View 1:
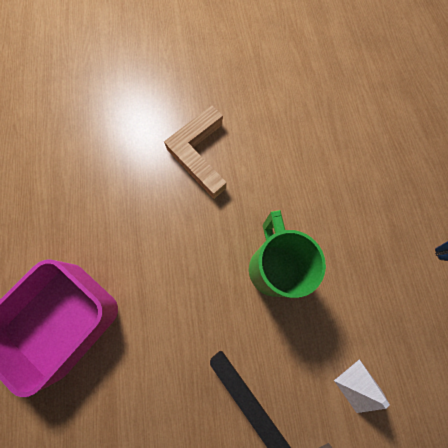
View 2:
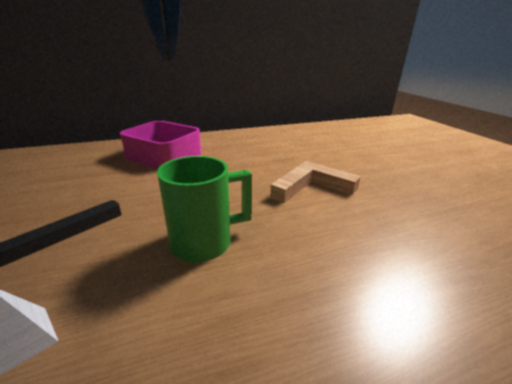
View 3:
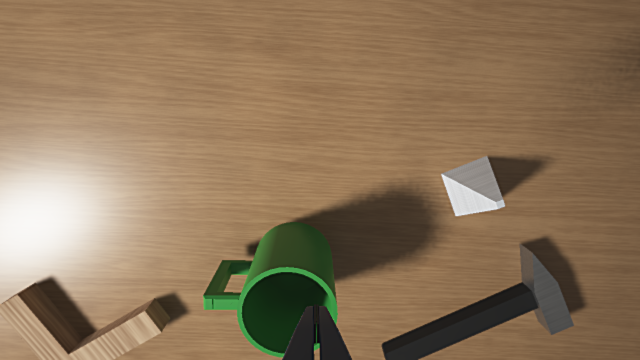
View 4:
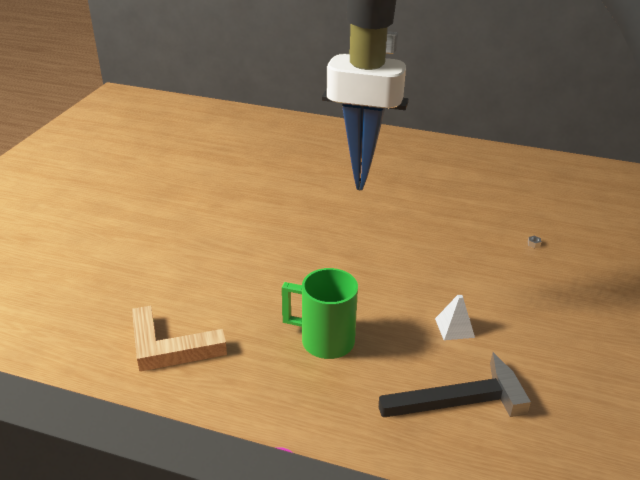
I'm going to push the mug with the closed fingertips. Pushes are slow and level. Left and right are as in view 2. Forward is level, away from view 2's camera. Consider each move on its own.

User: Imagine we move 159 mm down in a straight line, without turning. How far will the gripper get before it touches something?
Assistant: All the way

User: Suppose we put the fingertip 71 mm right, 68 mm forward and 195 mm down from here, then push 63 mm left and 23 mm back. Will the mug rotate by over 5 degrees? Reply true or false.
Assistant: true

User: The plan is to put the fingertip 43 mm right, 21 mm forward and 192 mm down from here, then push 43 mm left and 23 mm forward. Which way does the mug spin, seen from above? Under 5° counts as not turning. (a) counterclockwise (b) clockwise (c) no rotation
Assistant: b

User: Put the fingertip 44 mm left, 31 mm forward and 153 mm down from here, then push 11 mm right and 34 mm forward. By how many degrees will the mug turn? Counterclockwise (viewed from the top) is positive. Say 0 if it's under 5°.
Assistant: -25
